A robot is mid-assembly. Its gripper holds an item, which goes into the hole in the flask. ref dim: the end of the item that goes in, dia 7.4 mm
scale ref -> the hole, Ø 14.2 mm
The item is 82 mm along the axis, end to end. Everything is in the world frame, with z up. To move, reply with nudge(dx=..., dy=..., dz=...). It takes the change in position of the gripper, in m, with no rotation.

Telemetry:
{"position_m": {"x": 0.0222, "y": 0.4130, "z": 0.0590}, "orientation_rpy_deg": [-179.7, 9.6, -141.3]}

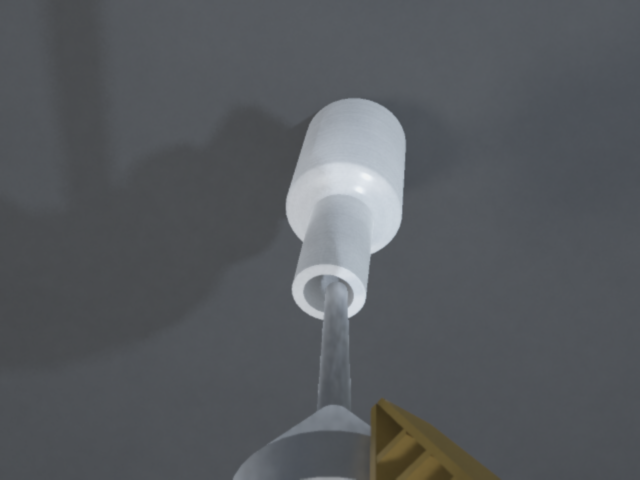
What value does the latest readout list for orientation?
[-179.7, 9.6, -141.3]
